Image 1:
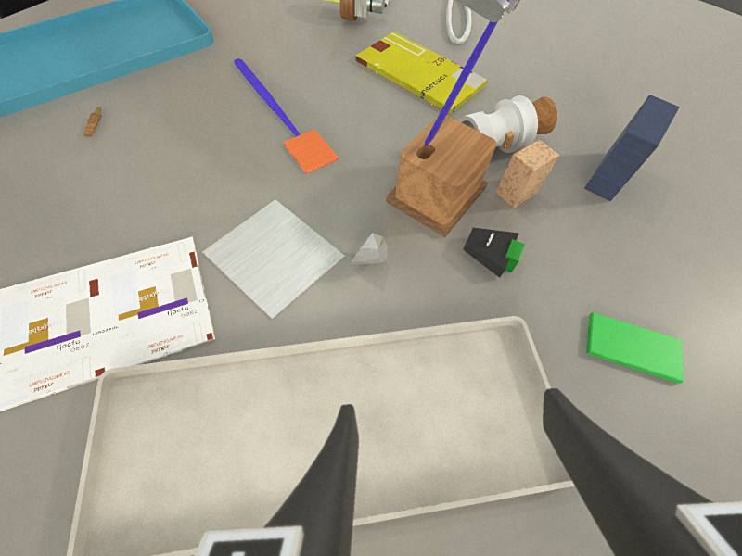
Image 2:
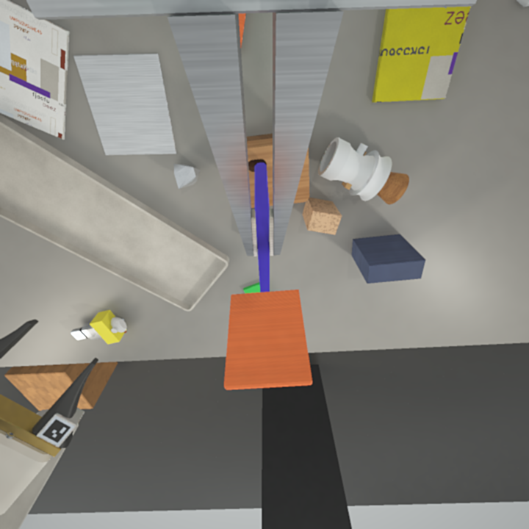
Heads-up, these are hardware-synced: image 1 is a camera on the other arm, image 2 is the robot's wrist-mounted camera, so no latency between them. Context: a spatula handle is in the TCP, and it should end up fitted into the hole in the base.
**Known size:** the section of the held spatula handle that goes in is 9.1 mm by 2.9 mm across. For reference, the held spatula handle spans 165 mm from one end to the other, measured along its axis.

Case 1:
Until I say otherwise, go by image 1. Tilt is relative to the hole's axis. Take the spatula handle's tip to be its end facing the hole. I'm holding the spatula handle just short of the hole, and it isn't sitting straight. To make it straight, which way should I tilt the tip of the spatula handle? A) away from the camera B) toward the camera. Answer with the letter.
B

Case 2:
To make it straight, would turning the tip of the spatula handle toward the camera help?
Yes

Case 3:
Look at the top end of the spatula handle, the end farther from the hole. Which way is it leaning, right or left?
Right

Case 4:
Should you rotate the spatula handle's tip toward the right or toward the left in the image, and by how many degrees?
Toward the right, 12.5°

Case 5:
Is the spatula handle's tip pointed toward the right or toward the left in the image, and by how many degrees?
Toward the left, 12.5°

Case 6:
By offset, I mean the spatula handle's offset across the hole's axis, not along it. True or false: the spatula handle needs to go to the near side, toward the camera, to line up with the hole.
True

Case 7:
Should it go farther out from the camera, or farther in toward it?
Farther in toward the camera, 3.5 mm.

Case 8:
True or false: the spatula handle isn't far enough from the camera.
False
